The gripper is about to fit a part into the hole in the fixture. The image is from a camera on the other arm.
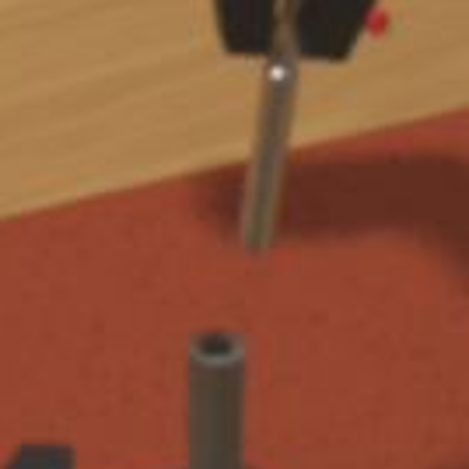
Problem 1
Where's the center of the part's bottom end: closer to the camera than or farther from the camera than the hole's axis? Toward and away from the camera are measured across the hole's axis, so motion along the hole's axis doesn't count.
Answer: closer

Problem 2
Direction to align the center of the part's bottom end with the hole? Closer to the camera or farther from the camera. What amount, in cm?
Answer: 0.45 cm farther

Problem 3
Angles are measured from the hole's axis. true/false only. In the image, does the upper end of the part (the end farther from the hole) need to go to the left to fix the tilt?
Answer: true

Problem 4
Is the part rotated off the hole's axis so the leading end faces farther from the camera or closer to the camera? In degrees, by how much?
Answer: 6° closer

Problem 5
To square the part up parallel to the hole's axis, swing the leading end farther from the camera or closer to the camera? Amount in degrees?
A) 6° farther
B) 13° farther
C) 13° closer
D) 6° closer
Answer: A
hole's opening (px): (216, 346)
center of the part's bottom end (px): (255, 247)
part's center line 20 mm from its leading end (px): (277, 97)
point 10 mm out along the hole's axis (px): (217, 285)
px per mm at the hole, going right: 7.4
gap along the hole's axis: 1.91 cm
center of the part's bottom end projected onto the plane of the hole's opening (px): (251, 367)
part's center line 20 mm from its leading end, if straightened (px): (259, 103)
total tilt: 8°
